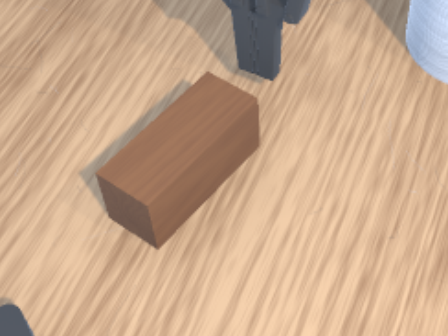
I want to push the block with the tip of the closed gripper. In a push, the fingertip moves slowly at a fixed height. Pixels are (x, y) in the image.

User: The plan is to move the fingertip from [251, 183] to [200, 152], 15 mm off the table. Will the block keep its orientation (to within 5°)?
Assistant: No
